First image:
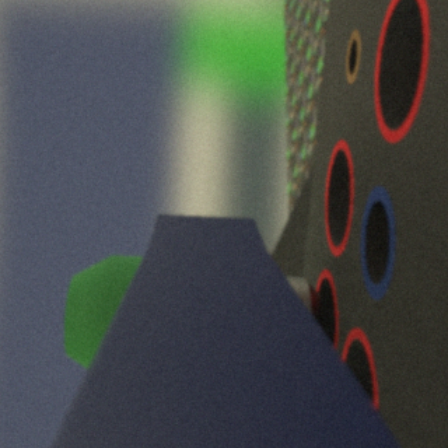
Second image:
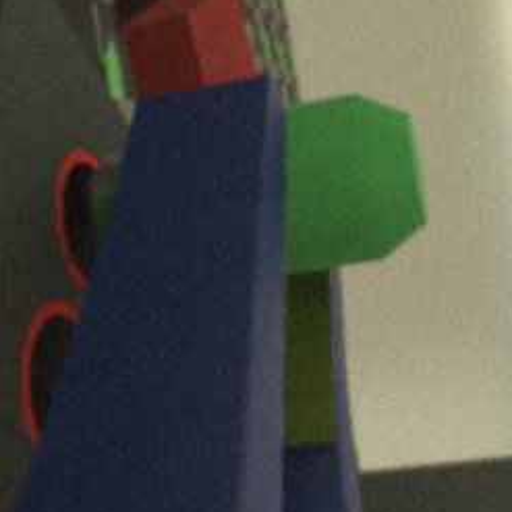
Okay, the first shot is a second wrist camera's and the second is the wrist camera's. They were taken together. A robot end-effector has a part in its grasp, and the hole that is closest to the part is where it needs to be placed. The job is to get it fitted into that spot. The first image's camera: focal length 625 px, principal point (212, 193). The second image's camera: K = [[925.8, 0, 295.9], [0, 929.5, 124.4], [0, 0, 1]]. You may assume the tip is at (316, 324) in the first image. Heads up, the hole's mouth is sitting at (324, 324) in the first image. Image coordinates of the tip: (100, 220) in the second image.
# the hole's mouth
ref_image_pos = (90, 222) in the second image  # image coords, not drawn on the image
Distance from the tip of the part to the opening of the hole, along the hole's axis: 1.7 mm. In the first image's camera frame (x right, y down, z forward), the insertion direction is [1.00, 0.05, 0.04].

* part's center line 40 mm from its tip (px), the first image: (113, 316)
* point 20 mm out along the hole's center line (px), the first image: (224, 320)
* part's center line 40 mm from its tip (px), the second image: (362, 177)
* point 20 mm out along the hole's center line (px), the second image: (217, 201)
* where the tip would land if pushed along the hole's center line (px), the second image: (90, 222)
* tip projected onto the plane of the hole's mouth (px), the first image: (324, 324)
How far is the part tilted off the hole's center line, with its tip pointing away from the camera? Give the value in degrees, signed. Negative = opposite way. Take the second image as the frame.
0
